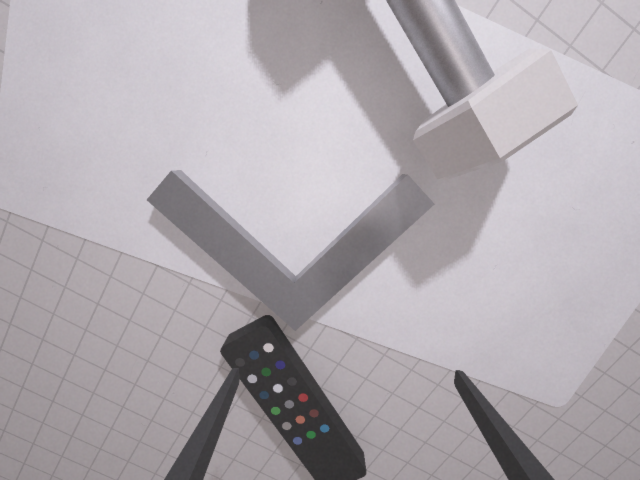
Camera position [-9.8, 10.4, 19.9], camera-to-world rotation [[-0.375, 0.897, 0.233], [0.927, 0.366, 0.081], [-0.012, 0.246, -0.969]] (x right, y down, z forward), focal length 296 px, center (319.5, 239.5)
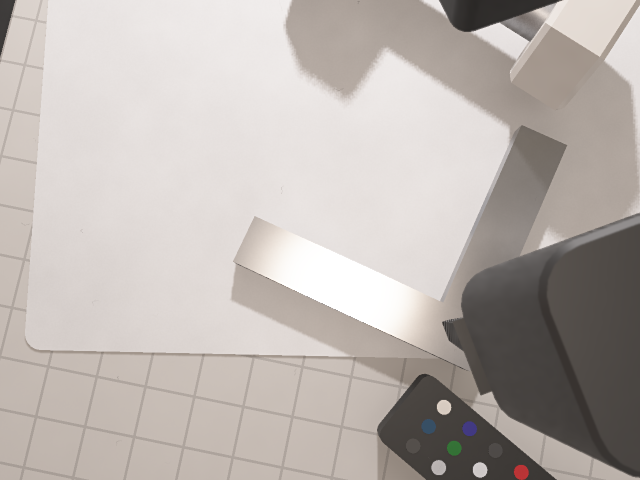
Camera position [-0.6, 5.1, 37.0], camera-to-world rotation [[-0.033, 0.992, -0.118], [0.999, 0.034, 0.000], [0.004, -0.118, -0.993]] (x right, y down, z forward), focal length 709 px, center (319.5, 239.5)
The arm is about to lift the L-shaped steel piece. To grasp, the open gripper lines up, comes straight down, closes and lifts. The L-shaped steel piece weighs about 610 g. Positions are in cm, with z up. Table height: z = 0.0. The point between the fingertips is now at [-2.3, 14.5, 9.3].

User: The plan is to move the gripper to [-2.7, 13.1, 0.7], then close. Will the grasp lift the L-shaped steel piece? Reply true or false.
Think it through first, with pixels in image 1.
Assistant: Open fingertips: [257, 277] and [387, 278]
Their height above the table: 0.7 cm
Way in: a finger hits the L-shaped steel piece at [255, 285].
Answer: false

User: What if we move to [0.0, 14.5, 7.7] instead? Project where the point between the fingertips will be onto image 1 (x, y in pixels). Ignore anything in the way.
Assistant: [325, 389]

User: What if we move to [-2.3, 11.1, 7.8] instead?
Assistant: [275, 327]
